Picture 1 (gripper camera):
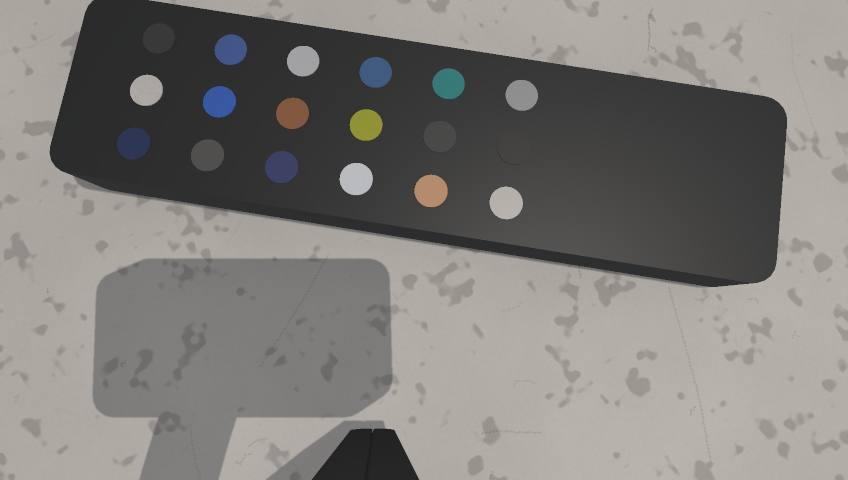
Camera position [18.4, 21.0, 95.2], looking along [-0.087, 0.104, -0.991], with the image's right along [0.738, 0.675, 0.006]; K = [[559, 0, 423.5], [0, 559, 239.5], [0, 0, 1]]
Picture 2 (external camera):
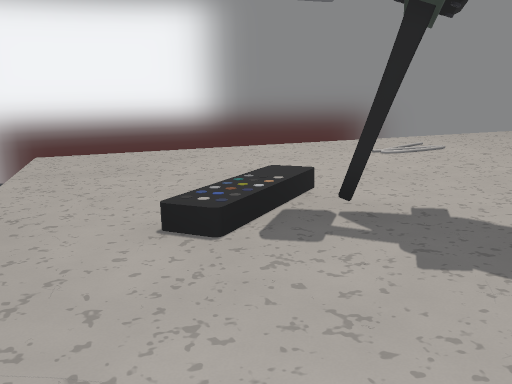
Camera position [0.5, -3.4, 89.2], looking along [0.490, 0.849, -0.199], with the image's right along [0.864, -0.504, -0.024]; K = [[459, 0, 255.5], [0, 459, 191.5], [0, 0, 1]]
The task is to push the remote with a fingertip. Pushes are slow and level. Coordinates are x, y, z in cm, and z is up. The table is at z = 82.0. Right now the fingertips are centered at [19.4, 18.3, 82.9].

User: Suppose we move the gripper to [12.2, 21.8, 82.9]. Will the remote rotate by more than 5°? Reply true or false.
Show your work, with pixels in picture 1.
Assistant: The push goes from [373, 443] to [246, 104].
In picture 1, it goes mostly up.
The center of mass is at [421, 145].
The push's line passes left of the center of mass.
Pushing up, left of the center of mass, turns it clockwise.
Answer: true
